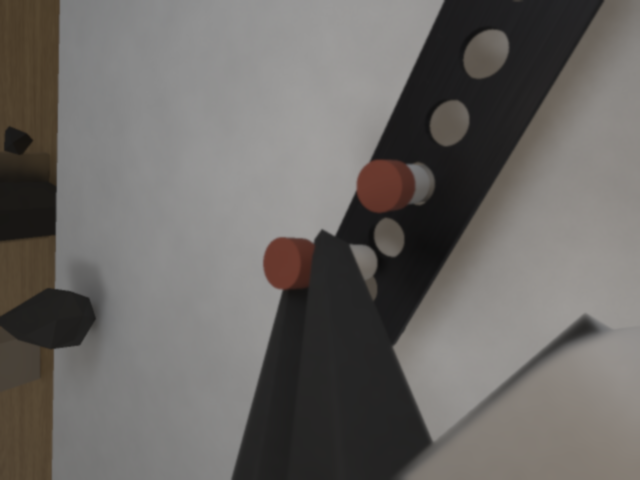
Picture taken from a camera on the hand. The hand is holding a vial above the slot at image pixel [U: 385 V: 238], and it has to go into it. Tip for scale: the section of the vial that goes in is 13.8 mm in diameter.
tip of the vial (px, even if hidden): (363, 262)
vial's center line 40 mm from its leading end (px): (294, 263)
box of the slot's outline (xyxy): [368, 218, 404, 258]
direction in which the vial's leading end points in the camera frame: [0.64, 0.04, 0.77]
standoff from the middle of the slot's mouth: 2.6 mm
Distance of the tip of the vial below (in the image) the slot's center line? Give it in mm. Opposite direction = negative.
+6.8
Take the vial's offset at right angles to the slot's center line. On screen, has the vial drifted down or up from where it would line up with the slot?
Down
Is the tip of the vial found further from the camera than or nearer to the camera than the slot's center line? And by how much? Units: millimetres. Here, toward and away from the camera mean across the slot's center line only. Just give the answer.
further, 11.3 mm
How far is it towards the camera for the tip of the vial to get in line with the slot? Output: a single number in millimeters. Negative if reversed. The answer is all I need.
+11.3
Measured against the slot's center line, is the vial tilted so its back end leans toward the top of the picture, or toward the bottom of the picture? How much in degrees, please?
up, 10 degrees
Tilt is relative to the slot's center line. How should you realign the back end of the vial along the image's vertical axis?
Tilt it down
